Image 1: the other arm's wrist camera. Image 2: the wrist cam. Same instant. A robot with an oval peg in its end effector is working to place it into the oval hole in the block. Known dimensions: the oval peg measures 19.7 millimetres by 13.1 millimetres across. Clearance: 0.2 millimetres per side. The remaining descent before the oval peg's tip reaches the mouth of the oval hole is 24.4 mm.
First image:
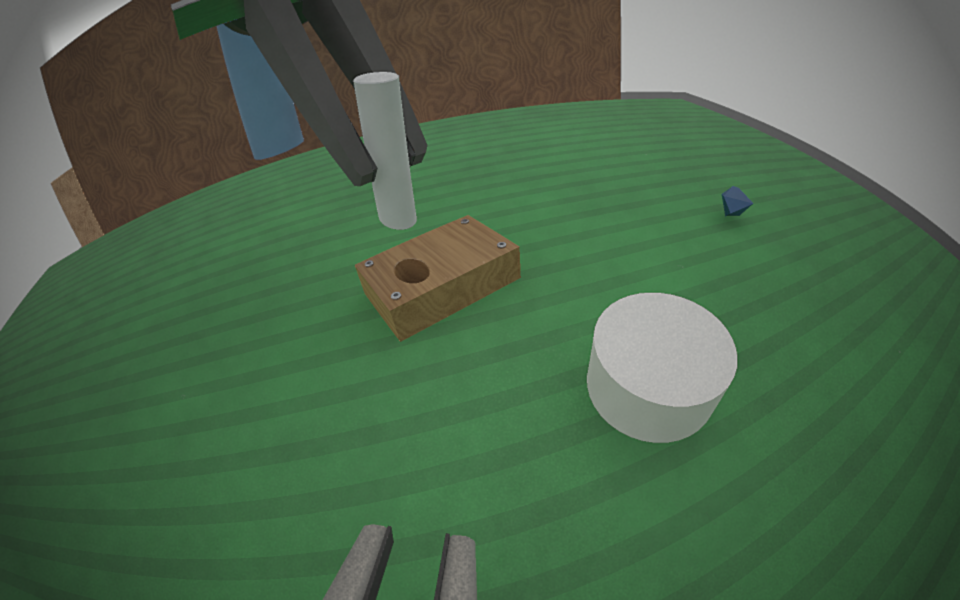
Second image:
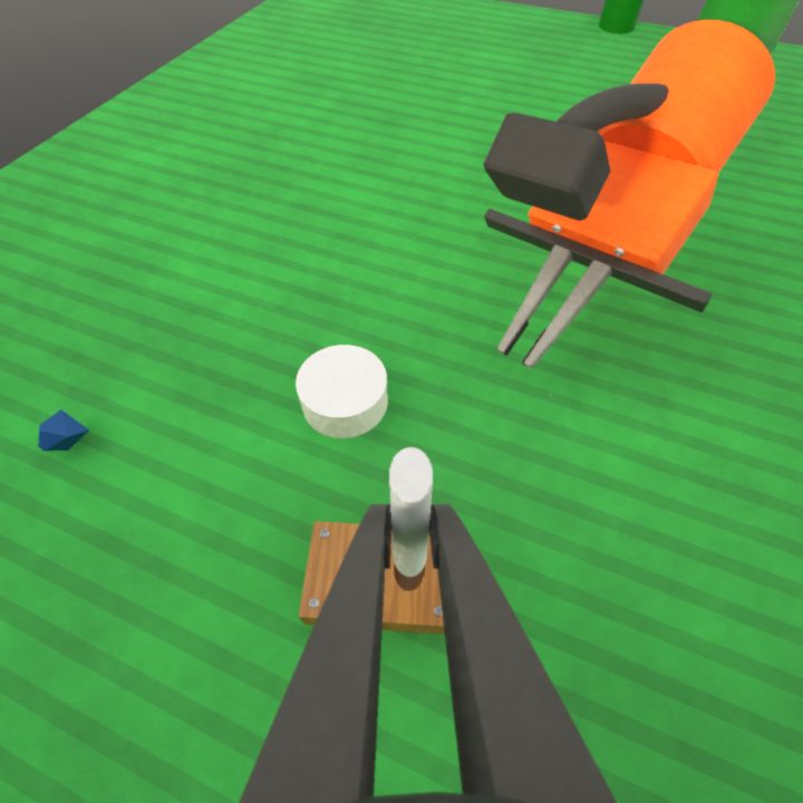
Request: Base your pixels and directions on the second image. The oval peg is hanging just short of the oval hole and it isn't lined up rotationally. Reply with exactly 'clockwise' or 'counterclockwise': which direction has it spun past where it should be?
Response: counterclockwise
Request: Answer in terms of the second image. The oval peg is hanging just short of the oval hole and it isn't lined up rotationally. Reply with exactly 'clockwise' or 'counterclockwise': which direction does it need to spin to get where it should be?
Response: clockwise
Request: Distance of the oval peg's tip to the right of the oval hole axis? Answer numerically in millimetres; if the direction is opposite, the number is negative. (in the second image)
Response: -0.1
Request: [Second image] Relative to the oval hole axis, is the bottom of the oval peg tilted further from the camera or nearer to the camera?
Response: Nearer
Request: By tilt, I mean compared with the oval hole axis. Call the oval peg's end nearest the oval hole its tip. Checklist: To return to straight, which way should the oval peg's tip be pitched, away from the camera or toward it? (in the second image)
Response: The tip should be pitched 7° away from the camera.
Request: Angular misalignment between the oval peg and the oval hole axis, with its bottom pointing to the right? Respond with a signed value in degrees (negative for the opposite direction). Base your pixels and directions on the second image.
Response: 1
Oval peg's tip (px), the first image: (397, 217)
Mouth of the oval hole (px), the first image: (411, 270)
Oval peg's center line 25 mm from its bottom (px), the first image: (387, 159)
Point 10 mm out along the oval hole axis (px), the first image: (406, 250)
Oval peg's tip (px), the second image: (409, 552)
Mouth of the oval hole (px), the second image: (409, 566)
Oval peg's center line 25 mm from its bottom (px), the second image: (410, 521)
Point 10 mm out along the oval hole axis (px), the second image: (409, 559)
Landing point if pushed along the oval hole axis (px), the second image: (409, 570)
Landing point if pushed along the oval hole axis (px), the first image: (409, 268)
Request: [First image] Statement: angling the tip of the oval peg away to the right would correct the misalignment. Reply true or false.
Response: true
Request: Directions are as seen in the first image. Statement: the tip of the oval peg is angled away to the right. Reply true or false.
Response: false
